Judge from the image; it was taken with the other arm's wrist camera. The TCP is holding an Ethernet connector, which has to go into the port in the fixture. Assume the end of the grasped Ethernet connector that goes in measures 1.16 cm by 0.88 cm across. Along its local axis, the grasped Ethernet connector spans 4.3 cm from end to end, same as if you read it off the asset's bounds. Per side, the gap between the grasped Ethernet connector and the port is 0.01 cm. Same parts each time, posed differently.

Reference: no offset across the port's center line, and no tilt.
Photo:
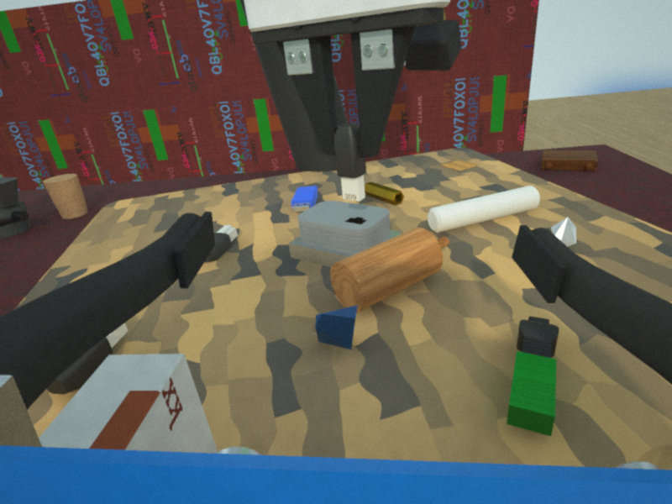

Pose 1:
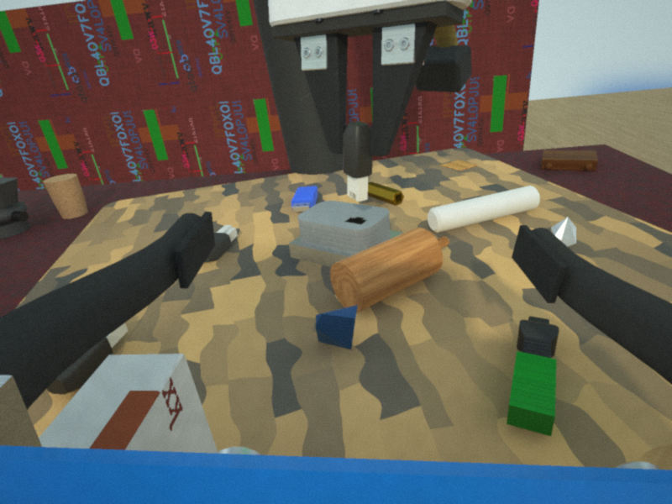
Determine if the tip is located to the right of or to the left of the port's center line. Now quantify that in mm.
Right, 2.0 mm

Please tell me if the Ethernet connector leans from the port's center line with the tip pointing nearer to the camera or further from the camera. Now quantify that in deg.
Further, 3.2°

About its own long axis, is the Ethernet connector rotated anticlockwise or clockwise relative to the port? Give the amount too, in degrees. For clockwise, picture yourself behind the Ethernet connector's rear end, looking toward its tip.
Clockwise, 25.1°

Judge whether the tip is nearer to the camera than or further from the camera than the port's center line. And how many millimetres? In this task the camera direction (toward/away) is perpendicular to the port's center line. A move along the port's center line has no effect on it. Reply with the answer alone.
Nearer, 2.0 mm

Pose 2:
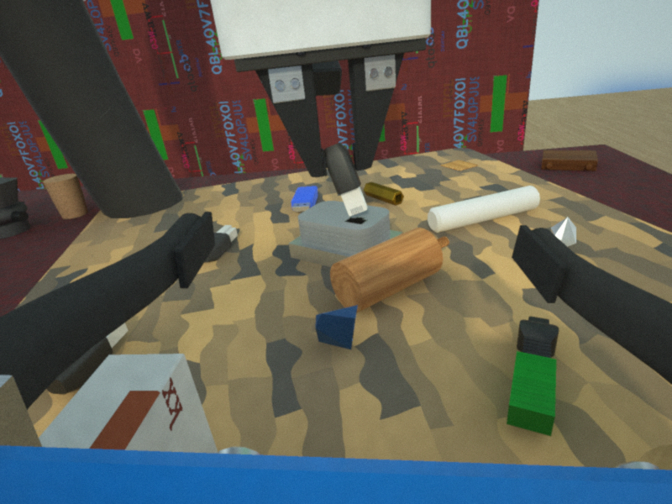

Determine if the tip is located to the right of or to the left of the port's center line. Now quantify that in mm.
Right, 2.1 mm

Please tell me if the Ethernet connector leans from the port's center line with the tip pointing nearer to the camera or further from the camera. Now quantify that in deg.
Nearer, 11.5°

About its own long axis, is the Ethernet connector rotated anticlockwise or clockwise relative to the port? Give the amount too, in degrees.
Anticlockwise, 27.9°

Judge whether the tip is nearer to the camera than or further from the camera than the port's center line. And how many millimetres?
Further, 3.1 mm

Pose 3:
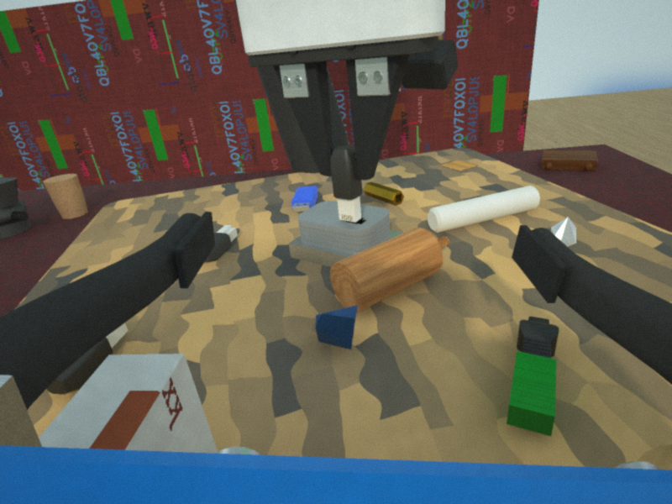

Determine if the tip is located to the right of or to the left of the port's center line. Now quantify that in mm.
Left, 3.3 mm

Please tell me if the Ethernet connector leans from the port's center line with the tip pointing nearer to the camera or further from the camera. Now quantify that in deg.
0.0°

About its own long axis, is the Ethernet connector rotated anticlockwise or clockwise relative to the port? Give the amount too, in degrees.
Clockwise, 0.1°

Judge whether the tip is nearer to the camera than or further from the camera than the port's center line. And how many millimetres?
Nearer, 4.7 mm

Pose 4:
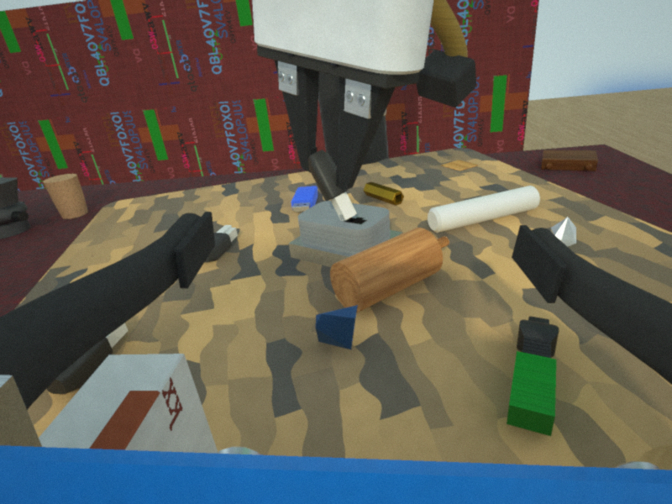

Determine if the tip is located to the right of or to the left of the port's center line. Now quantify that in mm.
Left, 4.5 mm

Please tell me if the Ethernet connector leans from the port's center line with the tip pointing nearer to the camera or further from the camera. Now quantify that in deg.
Nearer, 17.8°

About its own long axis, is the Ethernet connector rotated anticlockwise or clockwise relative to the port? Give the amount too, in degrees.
Clockwise, 34.9°

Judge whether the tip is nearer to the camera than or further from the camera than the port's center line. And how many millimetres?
Nearer, 1.9 mm

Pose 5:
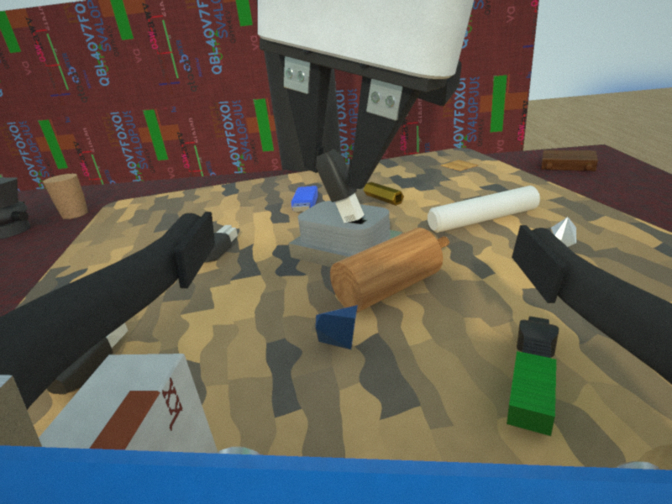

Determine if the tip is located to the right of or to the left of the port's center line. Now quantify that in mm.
Left, 0.9 mm

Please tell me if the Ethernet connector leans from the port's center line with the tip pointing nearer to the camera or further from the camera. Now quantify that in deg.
Nearer, 10.3°

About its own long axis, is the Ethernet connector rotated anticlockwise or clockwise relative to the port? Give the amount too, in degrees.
Clockwise, 0.7°

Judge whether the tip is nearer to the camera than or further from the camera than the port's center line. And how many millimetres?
Nearer, 2.5 mm

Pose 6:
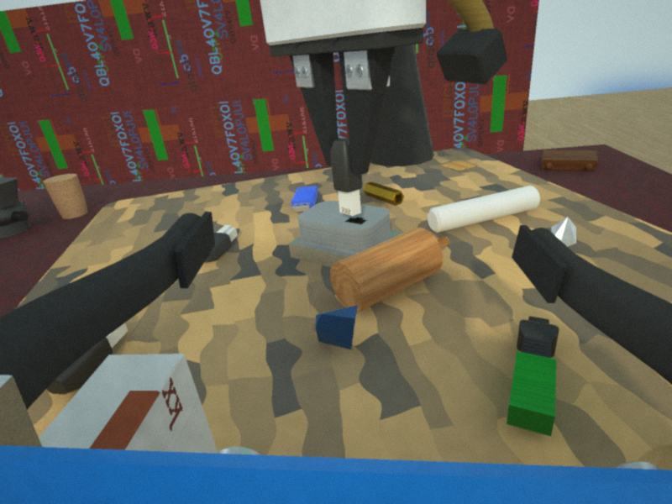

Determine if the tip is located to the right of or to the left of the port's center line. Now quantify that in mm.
Left, 2.9 mm

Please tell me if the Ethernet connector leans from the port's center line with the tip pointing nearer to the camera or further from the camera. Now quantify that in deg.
Nearer, 3.3°

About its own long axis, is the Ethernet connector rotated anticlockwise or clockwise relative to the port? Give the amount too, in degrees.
Clockwise, 14.6°

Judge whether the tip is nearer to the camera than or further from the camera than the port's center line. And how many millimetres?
Nearer, 4.2 mm

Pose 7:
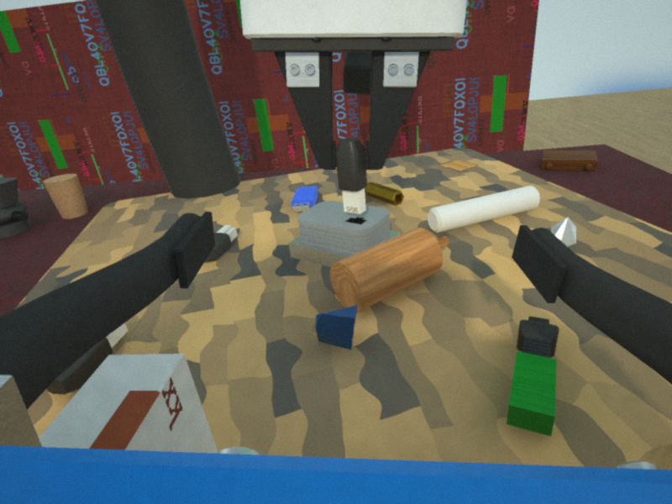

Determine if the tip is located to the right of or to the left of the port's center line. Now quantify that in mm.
0.0 mm

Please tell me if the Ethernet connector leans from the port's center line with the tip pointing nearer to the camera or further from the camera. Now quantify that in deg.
0.0°

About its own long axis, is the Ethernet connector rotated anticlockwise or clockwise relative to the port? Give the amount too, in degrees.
0.0°

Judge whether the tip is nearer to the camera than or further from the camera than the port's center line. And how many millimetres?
0.0 mm
